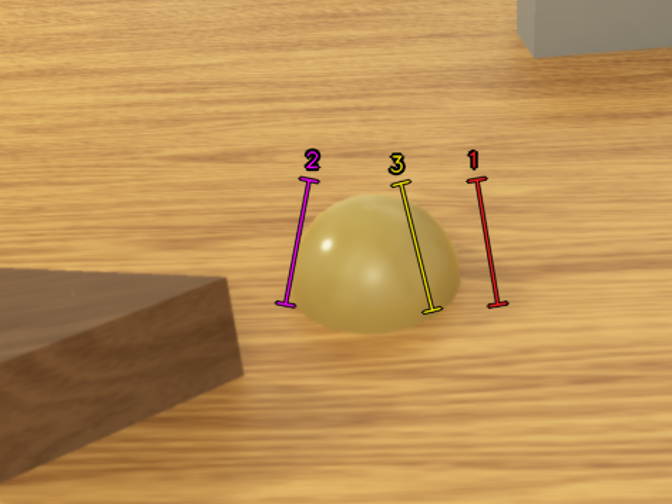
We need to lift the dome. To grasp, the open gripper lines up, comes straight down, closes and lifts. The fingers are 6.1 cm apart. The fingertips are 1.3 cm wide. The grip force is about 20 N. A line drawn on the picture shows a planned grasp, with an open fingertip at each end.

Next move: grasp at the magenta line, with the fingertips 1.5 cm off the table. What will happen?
It slips out as the fingers close.
